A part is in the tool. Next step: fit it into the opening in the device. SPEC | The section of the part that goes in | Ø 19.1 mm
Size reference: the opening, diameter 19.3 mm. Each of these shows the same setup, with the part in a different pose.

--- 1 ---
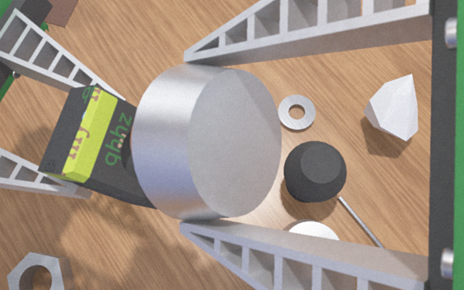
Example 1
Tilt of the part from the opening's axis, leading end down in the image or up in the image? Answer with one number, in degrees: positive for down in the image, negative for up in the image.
0
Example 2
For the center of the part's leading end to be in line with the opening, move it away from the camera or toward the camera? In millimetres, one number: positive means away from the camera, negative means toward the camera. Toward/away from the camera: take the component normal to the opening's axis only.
5.3
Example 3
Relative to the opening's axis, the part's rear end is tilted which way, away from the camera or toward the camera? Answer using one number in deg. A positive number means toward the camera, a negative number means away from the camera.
-1
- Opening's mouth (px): (143,152)
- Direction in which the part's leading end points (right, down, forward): [-0.73, -0.01, 0.68]

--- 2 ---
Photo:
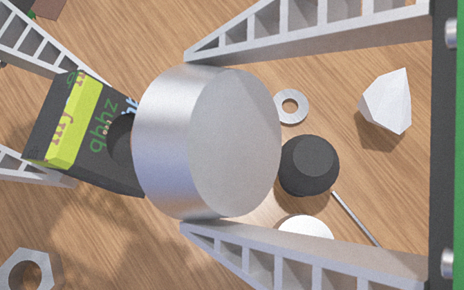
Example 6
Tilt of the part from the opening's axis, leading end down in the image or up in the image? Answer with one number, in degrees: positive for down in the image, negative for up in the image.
0
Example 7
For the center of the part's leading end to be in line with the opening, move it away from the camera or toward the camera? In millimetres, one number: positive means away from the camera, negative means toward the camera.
0.0
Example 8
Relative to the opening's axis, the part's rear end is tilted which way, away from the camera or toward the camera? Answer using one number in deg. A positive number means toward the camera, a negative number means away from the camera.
0
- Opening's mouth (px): (130,140)
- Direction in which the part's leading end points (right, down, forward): [-0.73, -0.01, 0.68]

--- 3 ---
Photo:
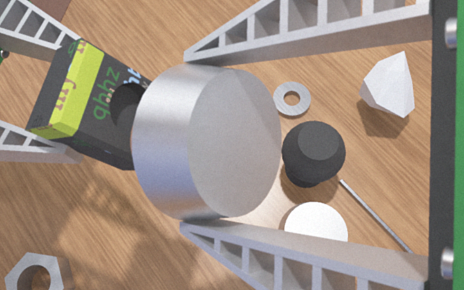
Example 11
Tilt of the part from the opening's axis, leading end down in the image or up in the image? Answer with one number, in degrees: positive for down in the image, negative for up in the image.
-4
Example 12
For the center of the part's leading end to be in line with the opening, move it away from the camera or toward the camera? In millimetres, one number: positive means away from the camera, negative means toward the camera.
2.3
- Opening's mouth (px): (133,109)
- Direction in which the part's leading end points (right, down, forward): [-0.73, -0.01, 0.68]

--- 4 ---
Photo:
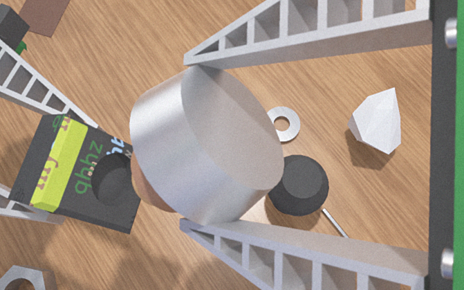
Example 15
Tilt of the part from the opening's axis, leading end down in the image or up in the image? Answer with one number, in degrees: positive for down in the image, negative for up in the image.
30
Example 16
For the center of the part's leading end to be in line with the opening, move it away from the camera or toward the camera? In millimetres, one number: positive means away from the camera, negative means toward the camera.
0.0
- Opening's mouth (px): (115,179)
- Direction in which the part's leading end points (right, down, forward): [-0.68, 0.49, 0.55]

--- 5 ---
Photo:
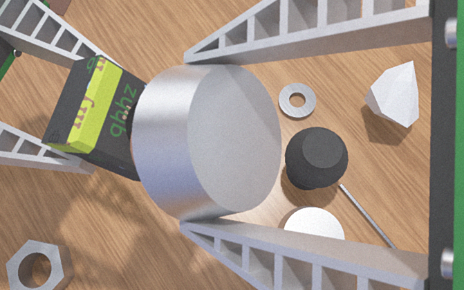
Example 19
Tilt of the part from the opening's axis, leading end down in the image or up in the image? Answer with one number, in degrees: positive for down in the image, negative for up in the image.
6
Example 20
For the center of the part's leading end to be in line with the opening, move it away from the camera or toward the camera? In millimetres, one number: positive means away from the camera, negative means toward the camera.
5.3
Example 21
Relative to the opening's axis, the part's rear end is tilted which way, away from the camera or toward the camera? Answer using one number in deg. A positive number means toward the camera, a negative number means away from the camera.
0
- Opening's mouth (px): (148,126)
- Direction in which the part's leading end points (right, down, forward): [-0.73, 0.09, 0.68]
